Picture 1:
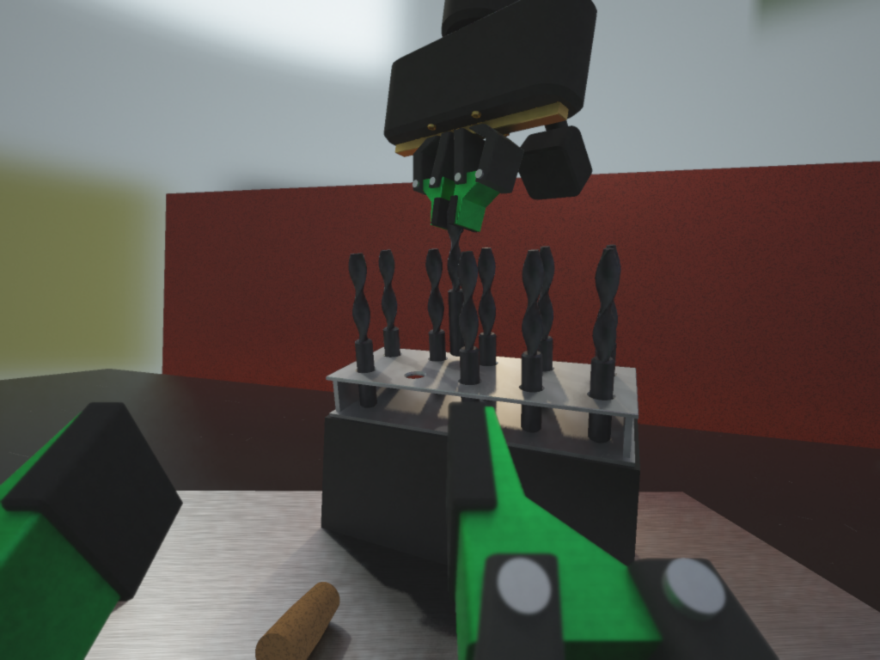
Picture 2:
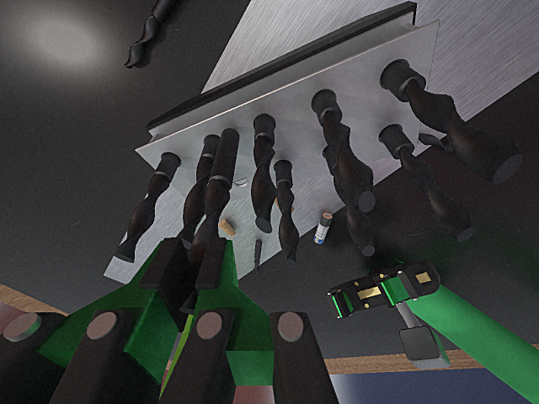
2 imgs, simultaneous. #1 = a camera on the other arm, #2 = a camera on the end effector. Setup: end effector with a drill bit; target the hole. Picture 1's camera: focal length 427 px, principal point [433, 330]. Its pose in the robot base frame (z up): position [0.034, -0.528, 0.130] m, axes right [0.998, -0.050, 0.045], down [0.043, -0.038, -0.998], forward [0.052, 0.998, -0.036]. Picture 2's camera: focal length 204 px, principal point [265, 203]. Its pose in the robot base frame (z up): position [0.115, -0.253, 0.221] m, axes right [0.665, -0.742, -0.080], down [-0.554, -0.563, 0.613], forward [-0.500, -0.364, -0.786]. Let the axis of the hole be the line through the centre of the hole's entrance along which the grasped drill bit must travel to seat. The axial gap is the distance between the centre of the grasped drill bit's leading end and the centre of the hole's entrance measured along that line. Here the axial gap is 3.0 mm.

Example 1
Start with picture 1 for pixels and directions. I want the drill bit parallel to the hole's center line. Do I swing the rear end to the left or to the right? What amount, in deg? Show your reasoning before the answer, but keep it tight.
Leading end at [458, 354]
50 mm back along its center line: [456, 275]
If it were straight, that would be at [456, 275]
The difference has a component of 0.0 px to the left
At about 1.65 px/mm, that's 0.0 / 1.65 = 0.0 mm
Its rear end leans asin(0.0 / 50) = 0° that way
Answer: 0°
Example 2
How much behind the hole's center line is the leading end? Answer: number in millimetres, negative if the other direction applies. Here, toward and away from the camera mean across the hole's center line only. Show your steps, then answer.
Picture 1: leading end at [458, 354], hole at [415, 374]
Picture 2: leading end at [230, 135], hole at [239, 180]
Let g be the gap along the axis, d the offset away from picture 1's camera, and s the offset to the right in picture 1
s ≈ 26.5 mm
In picture 1 it looks 11.2 mm out along the axis: 0.95 g + 0.33 d - 0.02 s = 11.2
In picture 2 it looks -8.0 mm across the axis (right is positive): -0.83 d + 0.55 s = -8.0
Solving: g = 2.9 mm, d = 27.2 mm
Answer: +27.2
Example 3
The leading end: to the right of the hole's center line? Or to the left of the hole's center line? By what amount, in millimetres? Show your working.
Leading end at [458, 354], hole at [415, 374]
Gap along the axis ≈ 3.0 mm
Pushed straight in, it lands at [458, 359]
Its miss has a component of 43.8 px to the right
Scale that way ≈ 1.65 px/mm
Offset = 43.8 / 1.65 = 26.5 mm
Answer: right, 26.5 mm
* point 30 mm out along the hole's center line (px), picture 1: [412, 323]
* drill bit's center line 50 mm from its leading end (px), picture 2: [216, 200]
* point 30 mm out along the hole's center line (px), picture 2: [235, 213]
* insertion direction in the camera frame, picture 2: [0.00, -0.76, 0.65]
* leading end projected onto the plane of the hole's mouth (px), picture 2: [231, 132]
